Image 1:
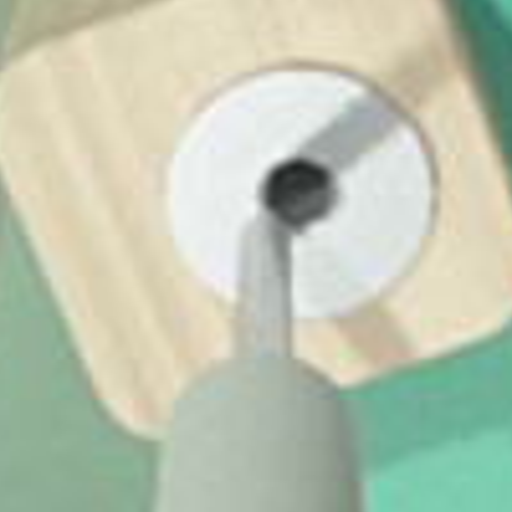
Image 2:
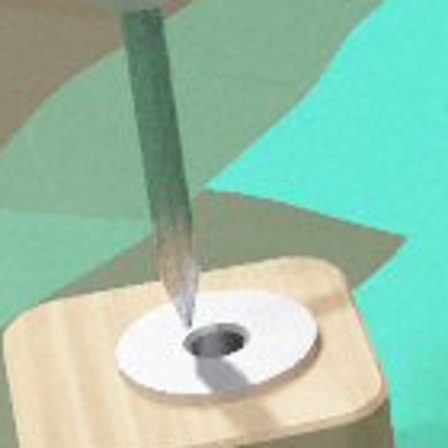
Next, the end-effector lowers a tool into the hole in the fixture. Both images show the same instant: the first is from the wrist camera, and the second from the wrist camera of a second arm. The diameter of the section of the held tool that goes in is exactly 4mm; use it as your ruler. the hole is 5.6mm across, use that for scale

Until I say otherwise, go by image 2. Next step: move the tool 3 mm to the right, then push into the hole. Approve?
Yes. It's already straight, so go ahead.
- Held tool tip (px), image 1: (265,212)
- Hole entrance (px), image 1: (299,196)
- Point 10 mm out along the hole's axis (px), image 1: (302,248)
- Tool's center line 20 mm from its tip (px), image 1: (263,318)
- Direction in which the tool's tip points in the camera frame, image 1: [0.01, -0.22, 0.97]
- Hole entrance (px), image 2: (216,340)
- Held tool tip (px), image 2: (188,328)
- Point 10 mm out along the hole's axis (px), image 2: (204,254)
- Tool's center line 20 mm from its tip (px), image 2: (161,150)
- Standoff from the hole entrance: 2 mm
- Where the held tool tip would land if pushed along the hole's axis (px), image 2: (190,343)
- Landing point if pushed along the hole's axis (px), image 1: (265,203)
